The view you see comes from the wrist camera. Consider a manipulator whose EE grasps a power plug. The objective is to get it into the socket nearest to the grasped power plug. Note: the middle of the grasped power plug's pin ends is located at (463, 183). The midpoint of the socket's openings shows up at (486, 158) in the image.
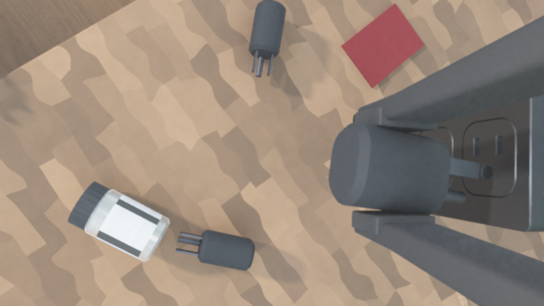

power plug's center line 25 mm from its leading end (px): (415, 174)
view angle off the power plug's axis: 43 degrees
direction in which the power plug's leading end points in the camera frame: [0.92, 0.16, 0.35]
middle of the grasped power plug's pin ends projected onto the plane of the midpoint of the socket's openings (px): (489, 184)

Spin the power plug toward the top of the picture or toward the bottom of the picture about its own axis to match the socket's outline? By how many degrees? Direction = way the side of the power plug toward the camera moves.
1 degree up

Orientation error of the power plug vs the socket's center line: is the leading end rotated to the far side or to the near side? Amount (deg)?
8 degrees to the far side

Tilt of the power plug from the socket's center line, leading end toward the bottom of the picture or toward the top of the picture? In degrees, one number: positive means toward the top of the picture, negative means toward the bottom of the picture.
-6

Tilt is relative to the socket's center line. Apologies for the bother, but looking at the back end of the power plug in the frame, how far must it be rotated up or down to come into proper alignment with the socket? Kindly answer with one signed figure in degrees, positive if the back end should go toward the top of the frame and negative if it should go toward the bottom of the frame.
-6°

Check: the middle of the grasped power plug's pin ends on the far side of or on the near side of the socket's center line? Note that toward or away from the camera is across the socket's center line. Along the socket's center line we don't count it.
near side
